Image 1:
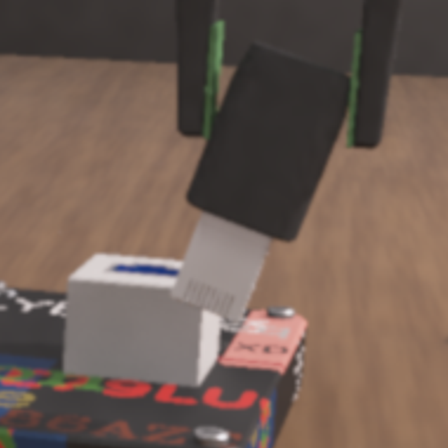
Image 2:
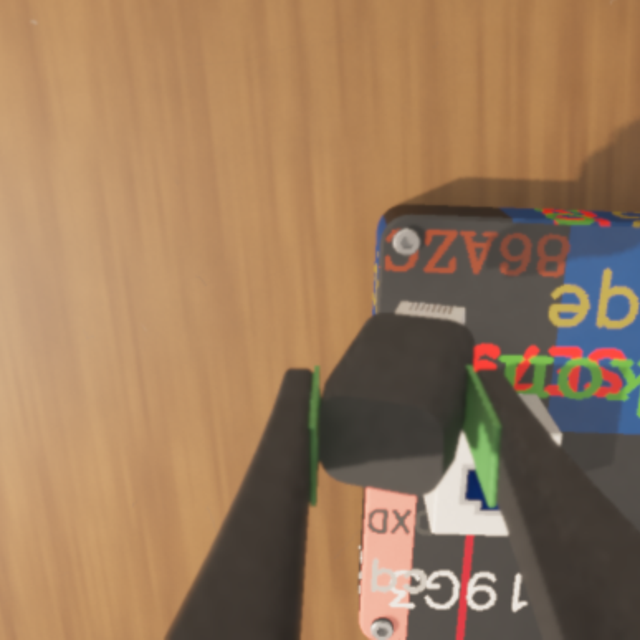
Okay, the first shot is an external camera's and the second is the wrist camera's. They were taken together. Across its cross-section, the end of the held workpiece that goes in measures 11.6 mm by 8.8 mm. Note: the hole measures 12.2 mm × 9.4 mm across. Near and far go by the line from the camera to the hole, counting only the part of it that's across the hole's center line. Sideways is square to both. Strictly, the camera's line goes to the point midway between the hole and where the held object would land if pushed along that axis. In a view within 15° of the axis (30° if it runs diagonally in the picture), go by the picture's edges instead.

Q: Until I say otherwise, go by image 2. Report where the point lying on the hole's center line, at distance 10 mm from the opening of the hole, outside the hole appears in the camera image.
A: (508, 517)
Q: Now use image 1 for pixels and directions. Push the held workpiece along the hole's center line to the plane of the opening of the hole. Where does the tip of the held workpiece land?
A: (204, 318)
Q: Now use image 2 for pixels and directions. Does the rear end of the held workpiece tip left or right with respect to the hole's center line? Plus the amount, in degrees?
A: Left, 17°
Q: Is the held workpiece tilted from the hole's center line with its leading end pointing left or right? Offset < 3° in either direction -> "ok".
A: Right
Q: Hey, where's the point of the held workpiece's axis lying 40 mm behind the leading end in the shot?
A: (381, 439)
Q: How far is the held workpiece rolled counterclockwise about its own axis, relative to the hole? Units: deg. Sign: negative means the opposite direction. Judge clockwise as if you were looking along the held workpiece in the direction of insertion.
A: 2
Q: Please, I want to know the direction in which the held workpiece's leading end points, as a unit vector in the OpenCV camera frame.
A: [0.30, -0.27, 0.92]
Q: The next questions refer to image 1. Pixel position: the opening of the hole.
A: (147, 270)
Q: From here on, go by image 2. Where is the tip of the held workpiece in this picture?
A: (432, 320)
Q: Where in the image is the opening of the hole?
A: (496, 485)
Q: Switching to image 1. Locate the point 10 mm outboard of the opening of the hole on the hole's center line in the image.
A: (150, 215)
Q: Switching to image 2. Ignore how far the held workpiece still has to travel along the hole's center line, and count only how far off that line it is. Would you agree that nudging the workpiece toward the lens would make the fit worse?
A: Yes
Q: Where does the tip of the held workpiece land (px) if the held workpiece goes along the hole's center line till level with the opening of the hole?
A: (431, 317)
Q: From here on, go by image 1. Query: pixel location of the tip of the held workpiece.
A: (205, 307)
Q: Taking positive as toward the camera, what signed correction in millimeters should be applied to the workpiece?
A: -37 mm
